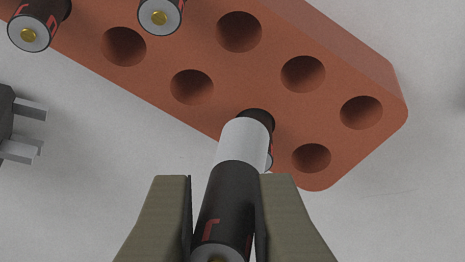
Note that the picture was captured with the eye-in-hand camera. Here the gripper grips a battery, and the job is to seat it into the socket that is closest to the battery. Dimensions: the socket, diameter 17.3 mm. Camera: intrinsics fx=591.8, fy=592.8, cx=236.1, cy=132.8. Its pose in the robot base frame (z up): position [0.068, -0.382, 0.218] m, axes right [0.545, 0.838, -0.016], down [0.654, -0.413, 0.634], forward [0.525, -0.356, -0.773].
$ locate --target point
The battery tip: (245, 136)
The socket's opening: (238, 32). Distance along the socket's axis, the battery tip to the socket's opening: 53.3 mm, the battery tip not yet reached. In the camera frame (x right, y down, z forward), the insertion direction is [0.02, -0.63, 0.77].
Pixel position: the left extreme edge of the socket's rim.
(214, 32)
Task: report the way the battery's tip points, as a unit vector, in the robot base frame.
[0.12, 0.07, -0.99]
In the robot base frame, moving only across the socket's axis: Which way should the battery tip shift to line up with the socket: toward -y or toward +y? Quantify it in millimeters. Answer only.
0 mm
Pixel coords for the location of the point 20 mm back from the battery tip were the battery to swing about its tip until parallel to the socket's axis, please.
(245, 183)
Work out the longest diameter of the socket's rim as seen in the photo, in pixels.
48 px
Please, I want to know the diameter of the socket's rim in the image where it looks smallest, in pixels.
42 px
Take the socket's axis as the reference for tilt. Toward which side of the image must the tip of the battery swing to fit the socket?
Left
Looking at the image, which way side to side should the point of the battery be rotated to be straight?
Left
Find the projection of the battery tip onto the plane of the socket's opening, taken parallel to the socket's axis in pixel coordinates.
(246, 43)
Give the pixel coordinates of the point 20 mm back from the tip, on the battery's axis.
(236, 179)
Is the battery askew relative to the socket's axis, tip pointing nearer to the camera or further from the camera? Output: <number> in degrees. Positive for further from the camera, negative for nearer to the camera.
3.7
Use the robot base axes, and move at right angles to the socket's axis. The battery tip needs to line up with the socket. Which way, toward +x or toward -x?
-x
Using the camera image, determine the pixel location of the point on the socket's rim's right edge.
(262, 32)
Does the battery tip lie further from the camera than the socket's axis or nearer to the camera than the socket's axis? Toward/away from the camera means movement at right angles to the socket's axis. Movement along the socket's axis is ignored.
further
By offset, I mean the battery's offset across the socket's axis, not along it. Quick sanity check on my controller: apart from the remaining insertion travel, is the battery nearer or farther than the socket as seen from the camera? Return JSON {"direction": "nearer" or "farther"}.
{"direction": "farther"}
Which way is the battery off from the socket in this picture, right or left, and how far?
Right, 3 mm
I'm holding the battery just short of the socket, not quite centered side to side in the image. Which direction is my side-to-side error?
Rightward.
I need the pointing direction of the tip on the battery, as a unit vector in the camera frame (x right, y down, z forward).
[0.14, -0.58, 0.80]
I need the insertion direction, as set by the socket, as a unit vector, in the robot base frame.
[0.00, 0.00, -1.00]
